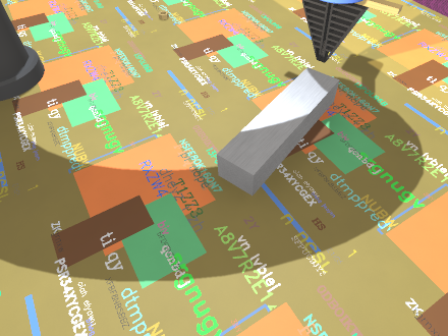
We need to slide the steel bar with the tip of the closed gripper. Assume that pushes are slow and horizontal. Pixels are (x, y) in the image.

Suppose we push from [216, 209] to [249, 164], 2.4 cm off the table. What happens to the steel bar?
It slides along with almost no turn.
